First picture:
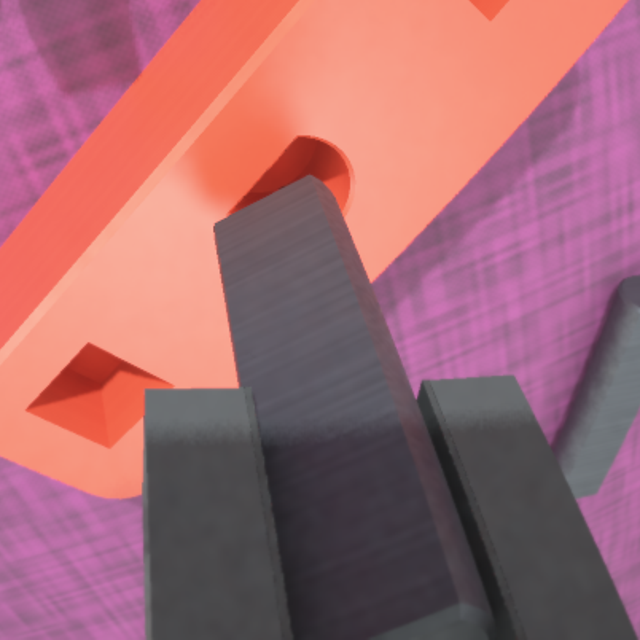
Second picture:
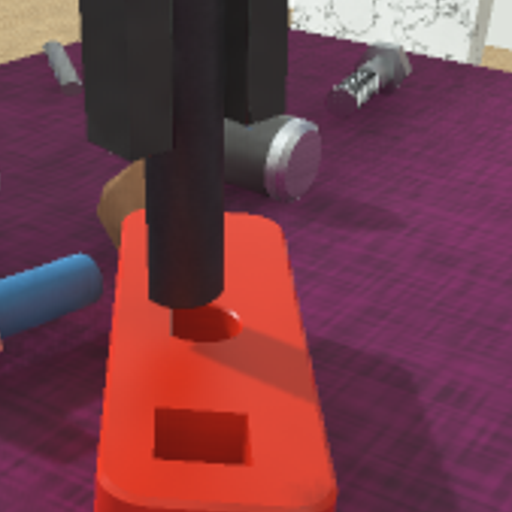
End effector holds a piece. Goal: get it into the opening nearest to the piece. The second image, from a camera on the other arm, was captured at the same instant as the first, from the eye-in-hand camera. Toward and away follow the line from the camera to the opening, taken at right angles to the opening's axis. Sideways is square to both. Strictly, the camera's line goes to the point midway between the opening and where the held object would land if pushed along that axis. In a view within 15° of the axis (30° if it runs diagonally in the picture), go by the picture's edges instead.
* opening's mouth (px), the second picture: [198, 321]
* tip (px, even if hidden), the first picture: [276, 223]
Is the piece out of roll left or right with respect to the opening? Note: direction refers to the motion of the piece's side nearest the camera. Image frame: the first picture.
right
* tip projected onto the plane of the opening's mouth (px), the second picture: [179, 324]
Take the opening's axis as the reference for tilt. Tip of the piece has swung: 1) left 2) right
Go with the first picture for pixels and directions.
2
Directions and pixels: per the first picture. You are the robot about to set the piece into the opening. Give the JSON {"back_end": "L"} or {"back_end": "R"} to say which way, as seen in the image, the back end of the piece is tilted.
{"back_end": "L"}
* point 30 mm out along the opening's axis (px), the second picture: [213, 172]
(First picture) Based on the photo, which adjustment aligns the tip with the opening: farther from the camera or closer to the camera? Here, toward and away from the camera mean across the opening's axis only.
farther
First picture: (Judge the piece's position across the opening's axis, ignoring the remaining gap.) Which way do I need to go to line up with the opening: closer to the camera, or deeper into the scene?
Deeper into the scene.
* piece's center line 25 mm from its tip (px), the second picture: [181, 166]
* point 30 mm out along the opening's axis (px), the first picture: [372, 349]
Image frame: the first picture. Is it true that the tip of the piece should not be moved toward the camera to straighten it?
No
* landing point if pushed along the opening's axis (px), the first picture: [262, 193]
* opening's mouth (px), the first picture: [291, 196]
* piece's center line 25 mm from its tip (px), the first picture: [315, 360]
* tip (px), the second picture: [183, 291]
